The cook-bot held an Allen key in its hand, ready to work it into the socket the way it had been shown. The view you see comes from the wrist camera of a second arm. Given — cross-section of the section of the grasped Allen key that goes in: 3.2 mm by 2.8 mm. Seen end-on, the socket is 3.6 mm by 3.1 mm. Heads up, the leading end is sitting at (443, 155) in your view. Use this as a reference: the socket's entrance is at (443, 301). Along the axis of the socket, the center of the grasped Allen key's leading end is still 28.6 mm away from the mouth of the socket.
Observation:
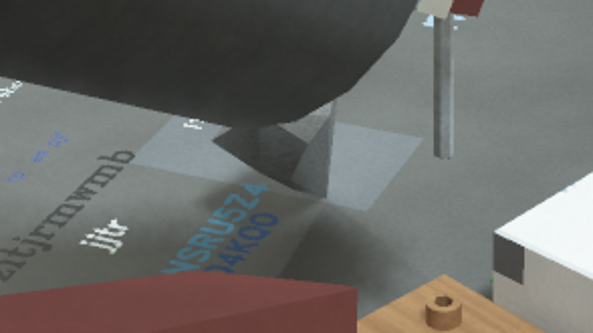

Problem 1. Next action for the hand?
It's lined up and straight, so slide it straight in.
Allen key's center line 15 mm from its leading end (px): (443, 73)
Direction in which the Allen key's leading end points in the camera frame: [0.03, 0.88, 0.47]
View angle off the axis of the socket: 56°
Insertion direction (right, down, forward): [0.03, 0.88, 0.47]
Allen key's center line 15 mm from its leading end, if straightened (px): (443, 73)
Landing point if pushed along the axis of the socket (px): (443, 301)
